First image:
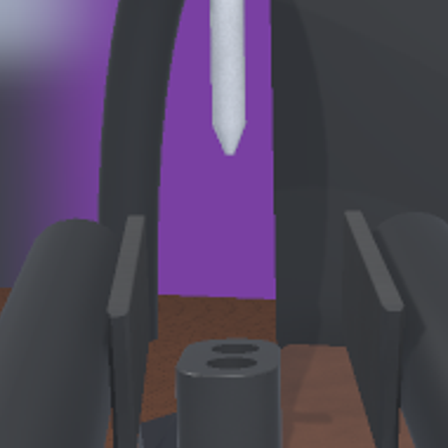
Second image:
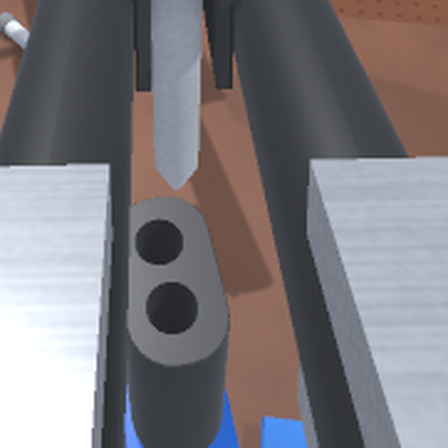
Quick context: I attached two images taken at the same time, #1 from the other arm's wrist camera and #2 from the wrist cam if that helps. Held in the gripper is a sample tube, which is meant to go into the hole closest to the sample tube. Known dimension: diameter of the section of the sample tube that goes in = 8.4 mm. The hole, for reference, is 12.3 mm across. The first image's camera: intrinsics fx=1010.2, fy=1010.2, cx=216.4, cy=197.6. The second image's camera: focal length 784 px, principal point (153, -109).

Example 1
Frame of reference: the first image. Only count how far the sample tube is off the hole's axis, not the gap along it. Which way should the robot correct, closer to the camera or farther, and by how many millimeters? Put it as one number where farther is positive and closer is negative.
-1.8 mm
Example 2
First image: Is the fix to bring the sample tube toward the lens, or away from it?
Toward the lens, 1.8 mm.
